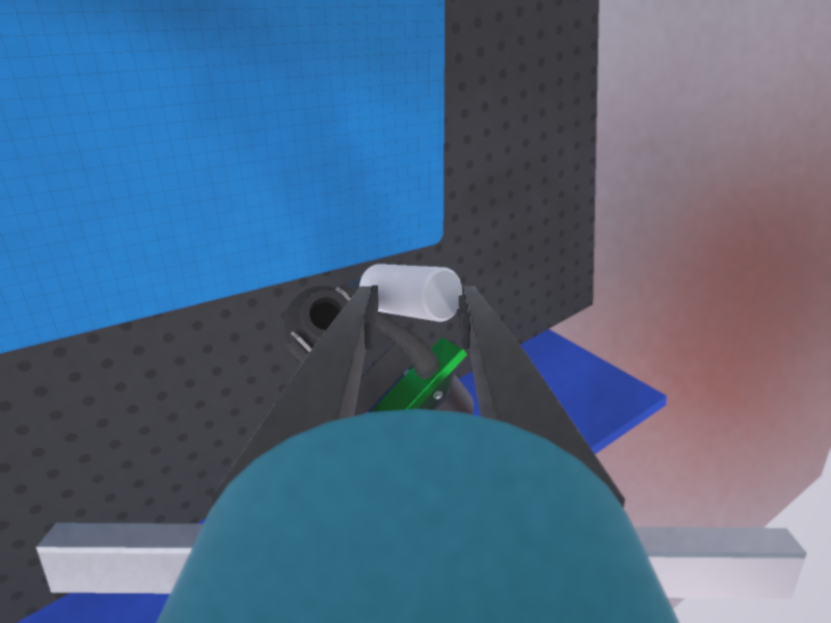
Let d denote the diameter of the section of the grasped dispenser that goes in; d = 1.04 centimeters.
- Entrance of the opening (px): [326, 313]
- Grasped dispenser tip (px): [349, 284]
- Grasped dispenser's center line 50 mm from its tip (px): [430, 293]
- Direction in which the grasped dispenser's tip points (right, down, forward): [-0.60, -0.10, 0.80]
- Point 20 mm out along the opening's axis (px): [328, 307]
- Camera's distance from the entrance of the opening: 24.9 cm
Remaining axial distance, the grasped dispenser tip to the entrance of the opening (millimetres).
Can't tell exactly from nearly end-on: probably 6 to 32 mm. A look from the side would help.
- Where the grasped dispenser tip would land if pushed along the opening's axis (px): [344, 294]
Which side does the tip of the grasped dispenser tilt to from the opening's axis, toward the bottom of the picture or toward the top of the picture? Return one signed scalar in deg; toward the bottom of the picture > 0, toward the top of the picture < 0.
-11
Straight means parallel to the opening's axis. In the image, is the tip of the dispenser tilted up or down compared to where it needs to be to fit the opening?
up
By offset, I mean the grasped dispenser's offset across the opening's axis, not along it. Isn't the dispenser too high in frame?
Yes
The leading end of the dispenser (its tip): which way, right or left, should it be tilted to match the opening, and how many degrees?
Right, 27°
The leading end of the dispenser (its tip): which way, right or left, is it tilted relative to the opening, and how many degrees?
Left, 27°
